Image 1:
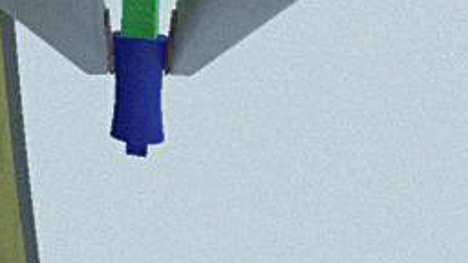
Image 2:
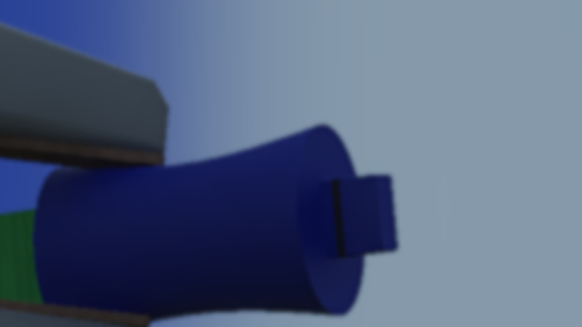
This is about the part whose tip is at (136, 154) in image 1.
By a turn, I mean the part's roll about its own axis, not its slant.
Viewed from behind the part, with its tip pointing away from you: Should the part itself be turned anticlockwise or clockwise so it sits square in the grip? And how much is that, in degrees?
Anticlockwise, 15°
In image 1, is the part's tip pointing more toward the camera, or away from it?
Away
